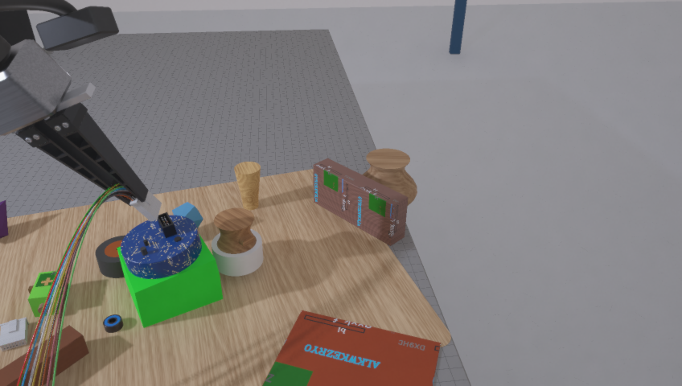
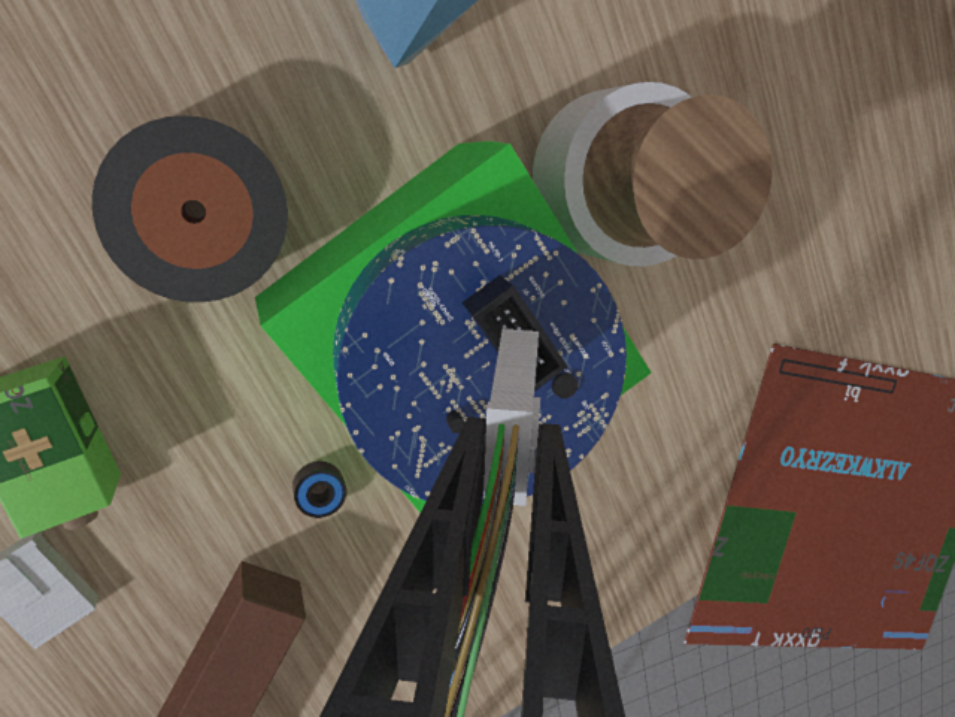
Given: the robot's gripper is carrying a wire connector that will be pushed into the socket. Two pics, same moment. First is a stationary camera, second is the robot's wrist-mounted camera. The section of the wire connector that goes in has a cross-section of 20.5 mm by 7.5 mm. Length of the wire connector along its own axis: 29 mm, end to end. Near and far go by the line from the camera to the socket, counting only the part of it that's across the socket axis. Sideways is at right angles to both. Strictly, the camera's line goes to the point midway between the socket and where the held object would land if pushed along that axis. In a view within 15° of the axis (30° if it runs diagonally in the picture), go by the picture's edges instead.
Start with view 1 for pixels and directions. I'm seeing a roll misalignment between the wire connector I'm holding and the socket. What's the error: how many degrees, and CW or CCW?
35° CW
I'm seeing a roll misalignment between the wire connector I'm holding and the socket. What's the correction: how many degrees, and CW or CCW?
35° CCW
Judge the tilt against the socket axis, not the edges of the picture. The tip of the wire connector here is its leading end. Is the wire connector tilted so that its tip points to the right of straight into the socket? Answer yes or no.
yes
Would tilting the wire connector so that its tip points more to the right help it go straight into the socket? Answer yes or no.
no
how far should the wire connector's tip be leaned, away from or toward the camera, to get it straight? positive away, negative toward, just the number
-4°
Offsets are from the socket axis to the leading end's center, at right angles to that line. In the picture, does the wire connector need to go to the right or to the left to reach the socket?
It needs to go to the right.
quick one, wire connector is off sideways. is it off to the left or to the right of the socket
to the left
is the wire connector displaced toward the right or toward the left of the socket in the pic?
toward the left
